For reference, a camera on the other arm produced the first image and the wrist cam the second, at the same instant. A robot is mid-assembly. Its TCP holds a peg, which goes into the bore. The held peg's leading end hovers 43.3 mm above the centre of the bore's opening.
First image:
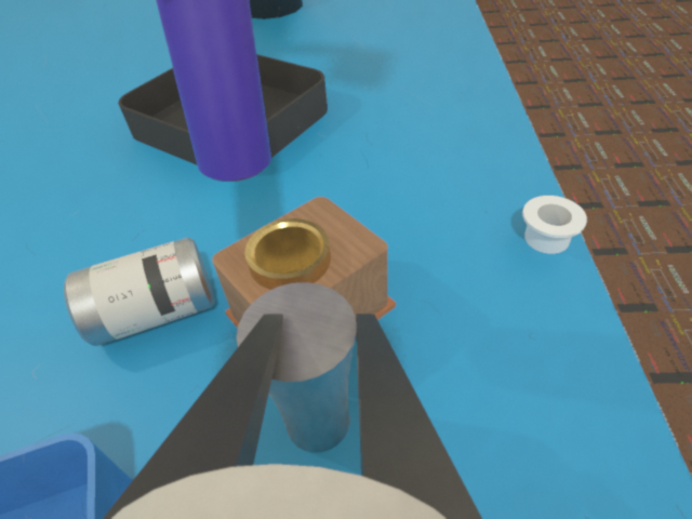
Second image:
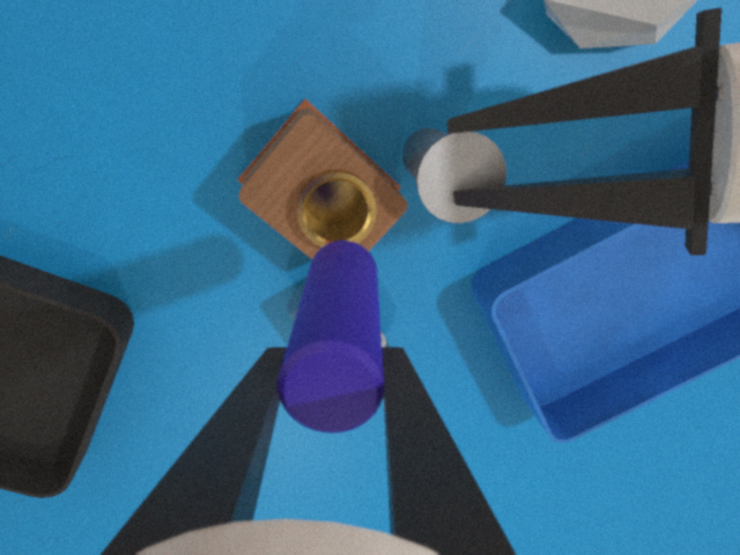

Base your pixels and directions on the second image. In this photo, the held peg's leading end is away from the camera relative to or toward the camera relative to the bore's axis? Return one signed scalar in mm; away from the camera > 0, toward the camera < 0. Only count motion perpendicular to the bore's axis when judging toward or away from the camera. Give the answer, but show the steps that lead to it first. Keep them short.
The second image: leading end at (343, 271), bore at (337, 212)
The first image: leading end at (235, 165), bore at (287, 246)
Let g be the gap along the axis, d the offset away from the second image's camera, and s the offset to the right in the second image
s ≈ -4.1 mm
In the second image it looks 24.4 mm out along the axis: 0.26 g + 0.97 d + 0.03 s = 24.4
In the first image it looks 35.2 mm out along the axis: 0.72 g + 0.09 d - 0.69 s = 35.2
Solving: g = 43.2 mm, d = 13.7 mm
=> +13.7

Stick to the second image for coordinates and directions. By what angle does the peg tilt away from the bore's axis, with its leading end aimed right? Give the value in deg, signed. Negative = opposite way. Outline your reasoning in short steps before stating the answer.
Leading end at (343, 271)
50 mm back along its center line: (338, 321)
If it were straight, that would be at (356, 323)
The difference has a component of 17.2 px left
At about 2.97 px/mm, that's 17.2 / 2.97 = 5.8 mm
Its rear end leans asin(5.8 / 50) = 7° that way, so its leading end points right
=> +7

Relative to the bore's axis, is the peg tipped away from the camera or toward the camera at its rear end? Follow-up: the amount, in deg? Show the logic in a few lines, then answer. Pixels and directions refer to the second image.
Leading end at (343, 271)
50 mm back along its center line: (338, 321)
If it were straight, that would be at (356, 323)
The difference has a component of 5.7 px toward the camera
At about 2.67 px/mm, that's 5.7 / 2.67 = 2.1 mm
Its rear end leans asin(2.1 / 50) = 2° that way, so its leading end points away from the camera
=> Toward, 2°

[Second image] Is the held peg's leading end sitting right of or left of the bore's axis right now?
Left
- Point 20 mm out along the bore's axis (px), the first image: (280, 213)
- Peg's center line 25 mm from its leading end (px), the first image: (223, 104)
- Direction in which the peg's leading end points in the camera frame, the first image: [0.03, 0.77, 0.64]
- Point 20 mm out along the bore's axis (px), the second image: (340, 223)
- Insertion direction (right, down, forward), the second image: [-0.12, -0.37, 0.92]
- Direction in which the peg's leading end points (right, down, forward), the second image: [0.00, -0.36, 0.93]
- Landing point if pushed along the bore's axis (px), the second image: (336, 240)
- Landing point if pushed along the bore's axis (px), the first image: (257, 243)

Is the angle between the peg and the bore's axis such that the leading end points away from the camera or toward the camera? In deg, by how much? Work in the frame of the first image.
Toward, 6°
